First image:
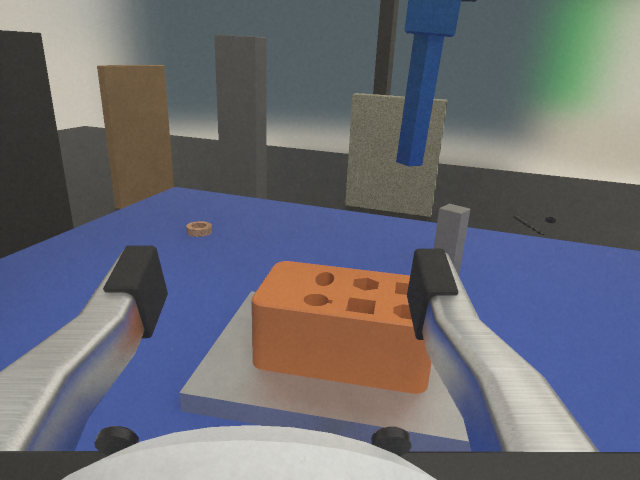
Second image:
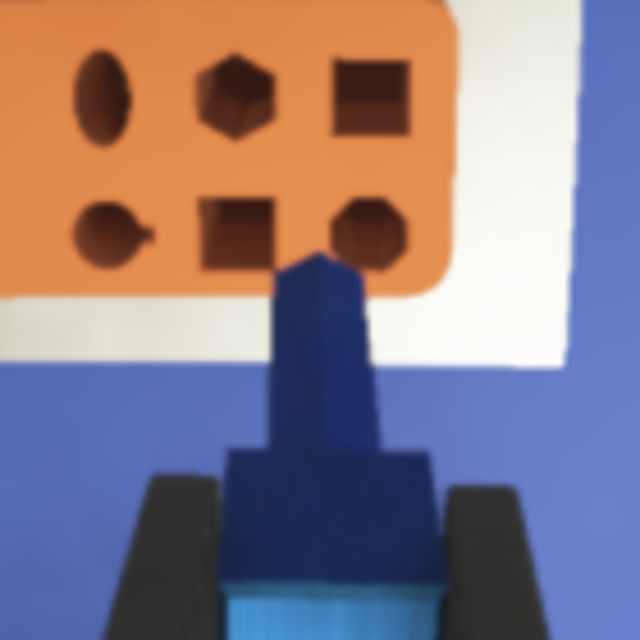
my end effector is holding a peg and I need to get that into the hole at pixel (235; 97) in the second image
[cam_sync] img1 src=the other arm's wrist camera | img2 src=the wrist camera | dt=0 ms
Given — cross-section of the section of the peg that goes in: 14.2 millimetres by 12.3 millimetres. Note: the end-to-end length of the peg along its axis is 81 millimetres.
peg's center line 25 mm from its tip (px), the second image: (320,385)
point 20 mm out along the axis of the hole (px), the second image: (226,118)
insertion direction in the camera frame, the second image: [0.00, -0.42, 0.91]
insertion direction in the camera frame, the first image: [-0.05, 0.93, 0.37]
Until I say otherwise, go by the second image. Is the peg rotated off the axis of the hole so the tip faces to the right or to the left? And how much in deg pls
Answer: left, 2°
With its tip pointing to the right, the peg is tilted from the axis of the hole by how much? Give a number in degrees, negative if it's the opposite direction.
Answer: -2
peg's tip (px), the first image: (409,161)
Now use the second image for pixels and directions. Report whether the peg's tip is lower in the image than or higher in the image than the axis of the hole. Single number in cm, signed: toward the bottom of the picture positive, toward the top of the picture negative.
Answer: 1.41
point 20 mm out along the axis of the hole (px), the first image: (368,251)
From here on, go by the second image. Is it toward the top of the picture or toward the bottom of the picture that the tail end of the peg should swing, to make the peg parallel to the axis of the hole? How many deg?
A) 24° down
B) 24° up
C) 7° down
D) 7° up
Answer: D
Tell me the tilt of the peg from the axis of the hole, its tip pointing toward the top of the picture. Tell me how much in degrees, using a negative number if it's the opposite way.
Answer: 7
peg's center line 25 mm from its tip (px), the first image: (417,108)
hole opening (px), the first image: (365,283)
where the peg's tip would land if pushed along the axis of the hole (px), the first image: (393,299)
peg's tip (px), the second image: (317,298)
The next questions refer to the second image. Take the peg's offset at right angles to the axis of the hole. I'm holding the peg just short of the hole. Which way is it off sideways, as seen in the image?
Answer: Right.
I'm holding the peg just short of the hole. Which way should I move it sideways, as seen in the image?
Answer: Left.
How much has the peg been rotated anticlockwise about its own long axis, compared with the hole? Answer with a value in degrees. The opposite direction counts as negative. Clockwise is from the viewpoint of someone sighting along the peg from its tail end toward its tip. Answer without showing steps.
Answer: -2
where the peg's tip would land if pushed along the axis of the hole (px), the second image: (328,174)
